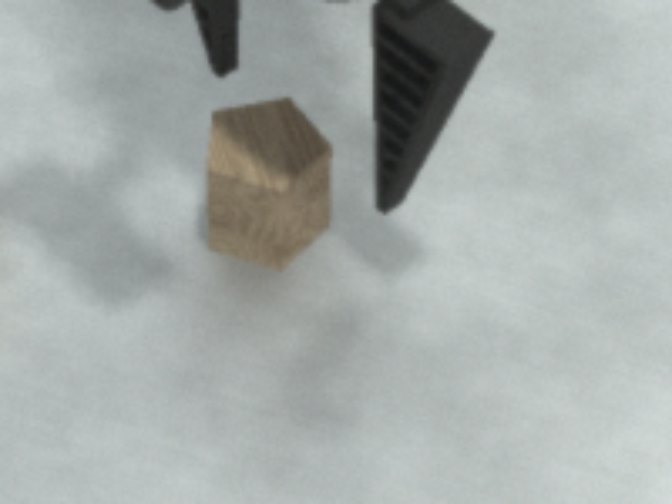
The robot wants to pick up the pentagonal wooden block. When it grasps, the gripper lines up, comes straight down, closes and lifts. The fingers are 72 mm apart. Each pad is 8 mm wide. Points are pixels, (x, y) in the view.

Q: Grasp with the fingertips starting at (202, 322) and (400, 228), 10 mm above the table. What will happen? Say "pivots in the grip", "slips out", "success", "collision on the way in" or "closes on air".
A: closes on air
